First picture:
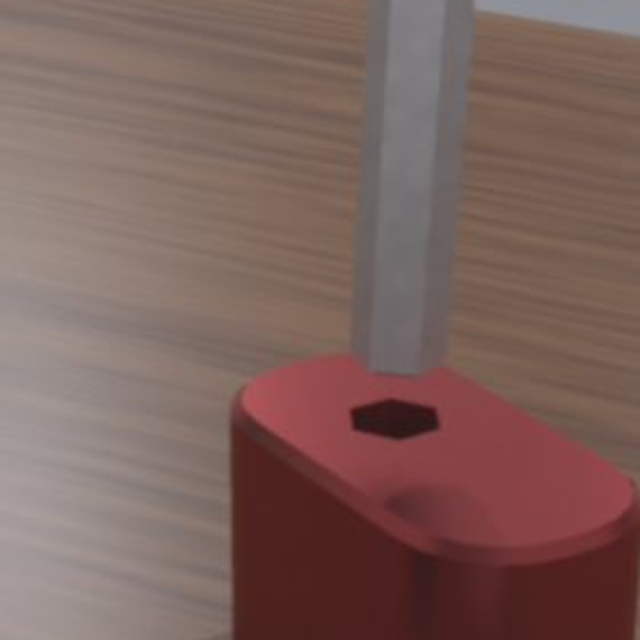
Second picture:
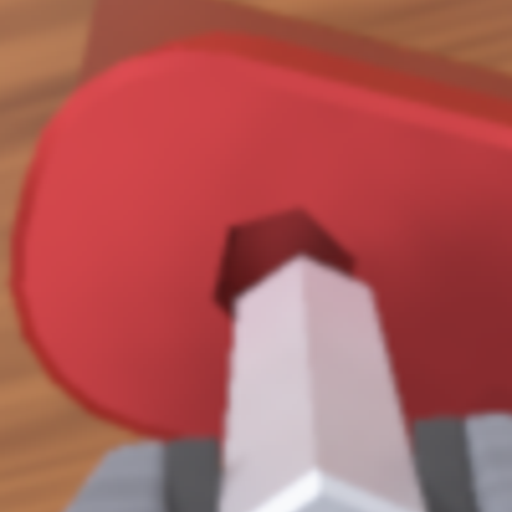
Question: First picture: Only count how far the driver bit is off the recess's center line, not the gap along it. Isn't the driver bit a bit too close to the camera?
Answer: Yes
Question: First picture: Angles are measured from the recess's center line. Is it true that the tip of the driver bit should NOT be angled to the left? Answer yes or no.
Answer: yes
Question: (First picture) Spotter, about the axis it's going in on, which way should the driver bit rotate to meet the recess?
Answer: Clockwise
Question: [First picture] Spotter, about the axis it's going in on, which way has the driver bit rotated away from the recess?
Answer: Counterclockwise
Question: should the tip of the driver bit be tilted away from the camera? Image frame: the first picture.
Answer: no
